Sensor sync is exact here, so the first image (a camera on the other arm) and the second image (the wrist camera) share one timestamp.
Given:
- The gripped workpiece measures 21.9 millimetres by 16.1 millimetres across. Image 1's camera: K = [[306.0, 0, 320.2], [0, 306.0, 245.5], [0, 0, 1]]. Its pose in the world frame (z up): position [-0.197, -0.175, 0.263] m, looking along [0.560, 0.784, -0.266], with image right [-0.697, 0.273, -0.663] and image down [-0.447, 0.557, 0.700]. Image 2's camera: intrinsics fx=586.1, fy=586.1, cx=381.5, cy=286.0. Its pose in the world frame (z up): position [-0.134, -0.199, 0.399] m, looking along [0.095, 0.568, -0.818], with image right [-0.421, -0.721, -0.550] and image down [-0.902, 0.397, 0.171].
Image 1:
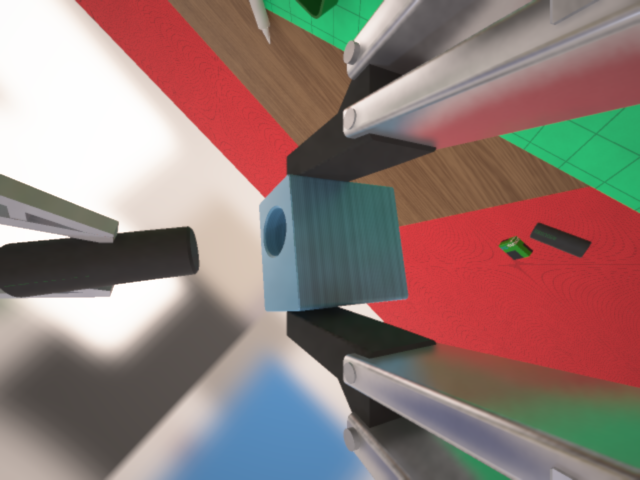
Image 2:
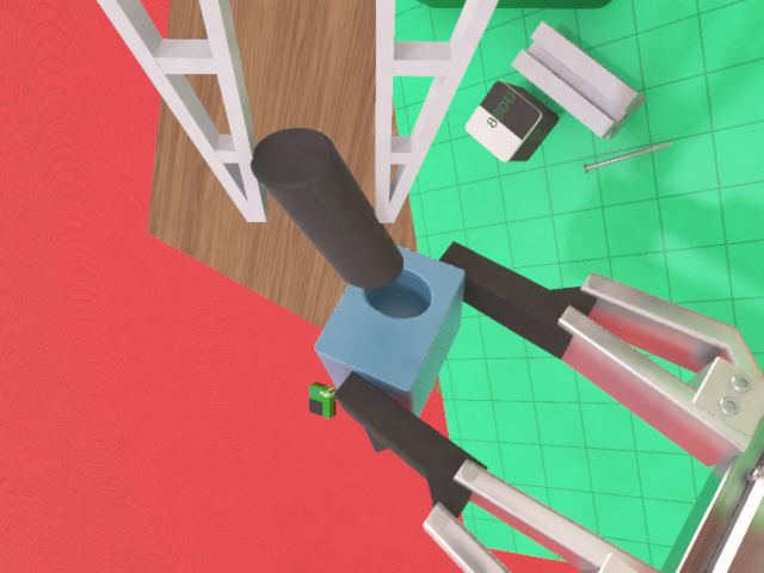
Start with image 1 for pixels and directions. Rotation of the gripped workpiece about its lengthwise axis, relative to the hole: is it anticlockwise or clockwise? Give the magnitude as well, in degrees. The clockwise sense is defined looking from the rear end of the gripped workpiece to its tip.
2° clockwise
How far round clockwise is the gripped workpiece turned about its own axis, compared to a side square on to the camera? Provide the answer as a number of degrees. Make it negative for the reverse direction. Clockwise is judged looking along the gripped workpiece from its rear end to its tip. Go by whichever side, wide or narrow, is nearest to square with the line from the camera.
-8
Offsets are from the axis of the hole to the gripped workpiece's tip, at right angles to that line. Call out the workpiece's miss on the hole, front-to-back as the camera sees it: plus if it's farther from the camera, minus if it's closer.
+2.5 mm
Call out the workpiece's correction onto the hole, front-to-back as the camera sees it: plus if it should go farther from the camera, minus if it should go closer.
-2.5 mm
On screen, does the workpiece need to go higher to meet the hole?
Yes
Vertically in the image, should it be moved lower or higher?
Higher
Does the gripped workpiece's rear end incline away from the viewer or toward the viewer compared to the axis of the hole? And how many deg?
12° away
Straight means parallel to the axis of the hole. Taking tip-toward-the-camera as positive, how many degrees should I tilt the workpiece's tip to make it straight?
-12 degrees
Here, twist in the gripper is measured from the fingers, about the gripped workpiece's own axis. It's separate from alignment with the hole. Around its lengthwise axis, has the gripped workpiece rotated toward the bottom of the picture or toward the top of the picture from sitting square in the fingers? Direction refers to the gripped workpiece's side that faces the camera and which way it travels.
down
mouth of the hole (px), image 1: [273, 232]
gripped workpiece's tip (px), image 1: [195, 250]
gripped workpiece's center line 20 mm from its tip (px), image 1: [127, 257]
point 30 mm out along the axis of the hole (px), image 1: [185, 229]
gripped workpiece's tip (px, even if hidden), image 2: [369, 263]
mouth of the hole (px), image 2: [397, 291]
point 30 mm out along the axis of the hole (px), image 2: [389, 245]
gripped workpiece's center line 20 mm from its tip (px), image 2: [342, 226]
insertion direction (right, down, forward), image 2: [0.09, 0.43, 0.90]
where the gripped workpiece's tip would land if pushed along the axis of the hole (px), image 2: [378, 302]
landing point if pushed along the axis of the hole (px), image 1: [271, 249]
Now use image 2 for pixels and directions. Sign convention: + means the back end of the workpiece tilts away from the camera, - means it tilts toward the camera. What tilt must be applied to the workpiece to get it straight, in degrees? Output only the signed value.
-4
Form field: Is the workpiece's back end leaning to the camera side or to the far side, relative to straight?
The back end leans 4° to the far side.
